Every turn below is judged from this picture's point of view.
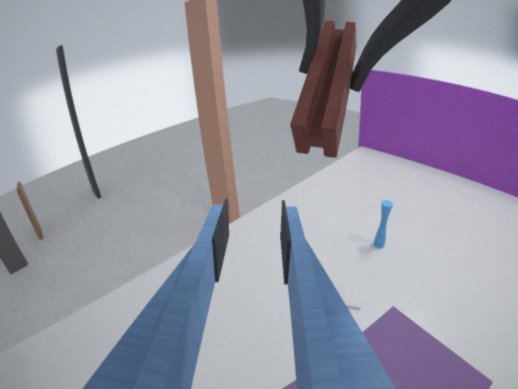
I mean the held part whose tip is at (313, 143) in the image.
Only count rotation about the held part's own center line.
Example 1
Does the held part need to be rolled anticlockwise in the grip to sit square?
no
